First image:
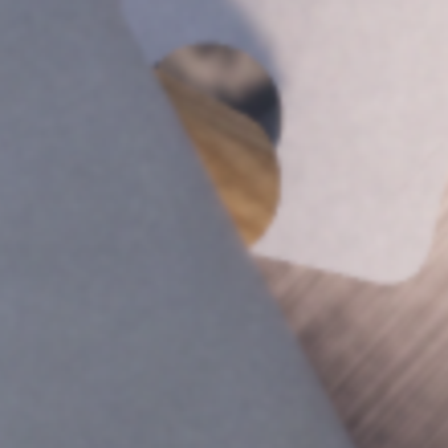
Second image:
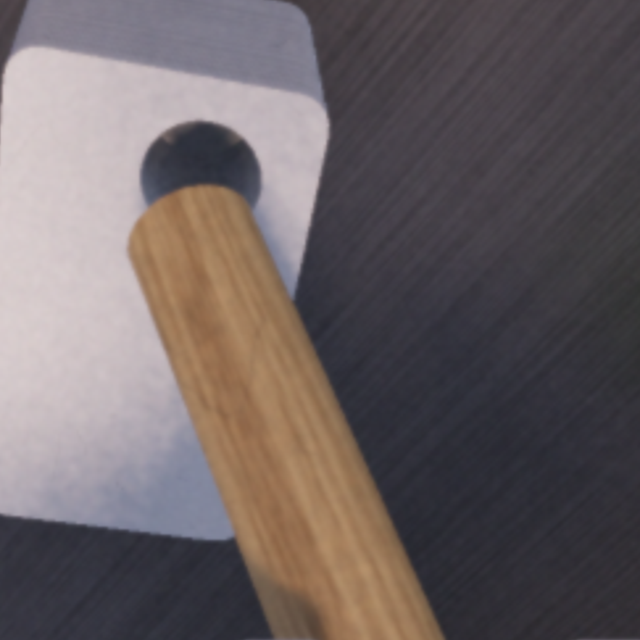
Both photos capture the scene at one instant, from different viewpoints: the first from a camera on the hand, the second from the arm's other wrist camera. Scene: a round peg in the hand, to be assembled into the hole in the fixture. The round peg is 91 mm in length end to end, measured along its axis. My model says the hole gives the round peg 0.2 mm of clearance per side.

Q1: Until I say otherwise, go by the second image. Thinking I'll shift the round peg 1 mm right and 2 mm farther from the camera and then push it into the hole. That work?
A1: No. Tilt the round peg's rear end 18 degrees left and 21 degrees closer to the camera, pivoting on its leading end. Then make that move, and push it straight in.
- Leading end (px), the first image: (205, 185)
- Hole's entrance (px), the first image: (208, 116)
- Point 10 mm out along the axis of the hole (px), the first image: (202, 139)
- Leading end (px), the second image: (190, 236)
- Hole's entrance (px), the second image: (201, 180)
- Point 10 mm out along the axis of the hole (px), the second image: (201, 212)
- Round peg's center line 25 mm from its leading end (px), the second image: (258, 399)
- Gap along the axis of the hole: 21 mm
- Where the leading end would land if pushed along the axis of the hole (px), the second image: (191, 166)
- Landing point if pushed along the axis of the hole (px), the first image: (218, 134)
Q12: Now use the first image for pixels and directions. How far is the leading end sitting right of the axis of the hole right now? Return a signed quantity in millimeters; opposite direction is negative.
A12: 1
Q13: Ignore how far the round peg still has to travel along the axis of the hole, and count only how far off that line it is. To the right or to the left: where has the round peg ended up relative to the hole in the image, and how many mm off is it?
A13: To the right, 1 mm
